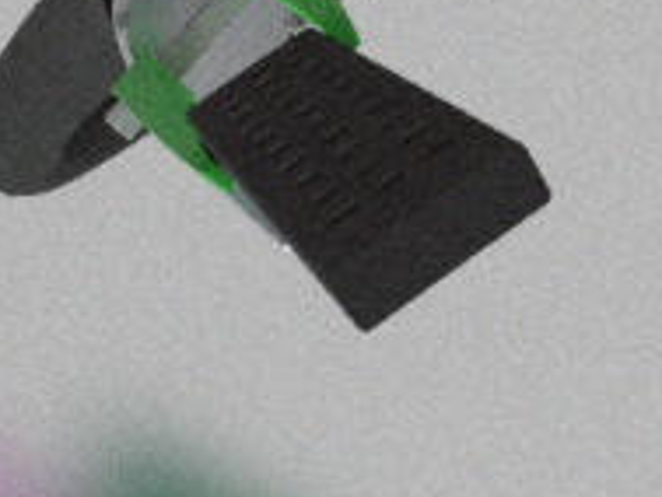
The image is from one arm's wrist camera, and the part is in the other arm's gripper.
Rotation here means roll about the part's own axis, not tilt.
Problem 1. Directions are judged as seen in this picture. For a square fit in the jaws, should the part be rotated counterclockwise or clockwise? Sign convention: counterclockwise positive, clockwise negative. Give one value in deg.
15

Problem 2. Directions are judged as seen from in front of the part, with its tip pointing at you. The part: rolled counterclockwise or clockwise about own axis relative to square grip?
clockwise

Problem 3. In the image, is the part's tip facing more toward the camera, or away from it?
toward

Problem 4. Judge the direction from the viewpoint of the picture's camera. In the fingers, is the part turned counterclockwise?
no

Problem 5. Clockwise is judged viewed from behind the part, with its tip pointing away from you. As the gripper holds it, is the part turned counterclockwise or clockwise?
counterclockwise
